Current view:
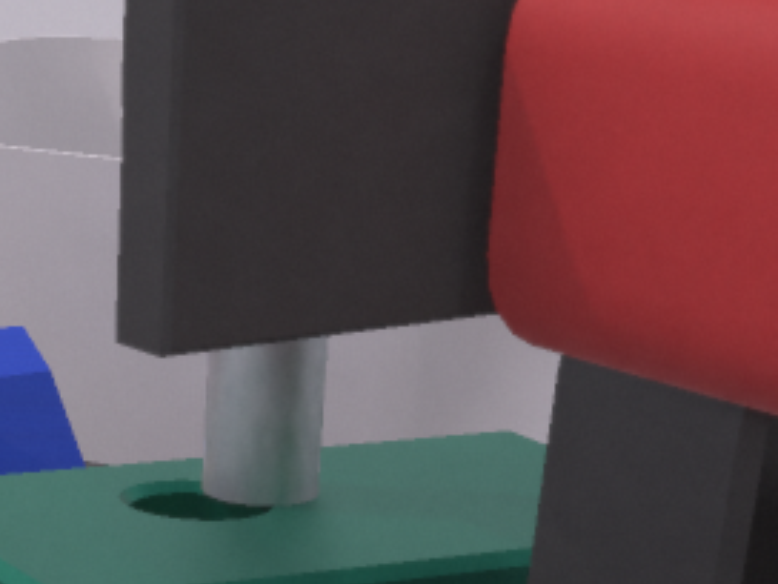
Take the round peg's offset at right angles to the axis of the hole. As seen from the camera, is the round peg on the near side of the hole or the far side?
far

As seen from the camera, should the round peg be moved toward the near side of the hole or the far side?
near

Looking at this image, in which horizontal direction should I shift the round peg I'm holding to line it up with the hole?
To the left.

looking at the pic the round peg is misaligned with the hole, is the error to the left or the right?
to the right
